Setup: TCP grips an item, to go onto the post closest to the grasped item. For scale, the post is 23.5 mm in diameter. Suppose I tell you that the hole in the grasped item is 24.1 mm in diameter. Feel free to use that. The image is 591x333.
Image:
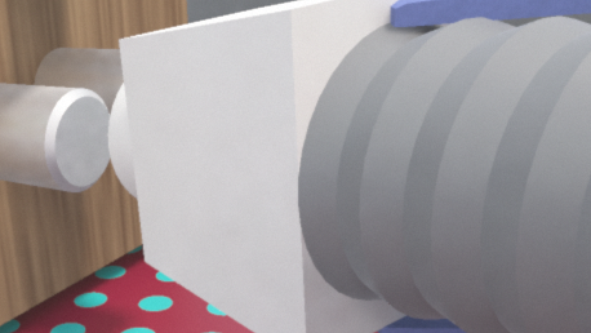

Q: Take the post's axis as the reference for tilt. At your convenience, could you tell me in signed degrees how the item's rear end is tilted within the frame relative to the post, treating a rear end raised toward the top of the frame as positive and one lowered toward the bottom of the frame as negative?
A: -2°

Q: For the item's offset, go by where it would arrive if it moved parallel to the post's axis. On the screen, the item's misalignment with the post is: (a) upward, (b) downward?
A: (a) upward

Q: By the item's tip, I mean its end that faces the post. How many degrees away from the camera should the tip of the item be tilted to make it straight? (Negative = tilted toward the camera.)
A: -16°

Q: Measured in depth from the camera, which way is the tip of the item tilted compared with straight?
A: Away from the camera

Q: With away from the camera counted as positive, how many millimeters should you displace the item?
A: 5.5 mm

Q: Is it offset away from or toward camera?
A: Toward

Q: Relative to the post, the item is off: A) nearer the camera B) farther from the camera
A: A
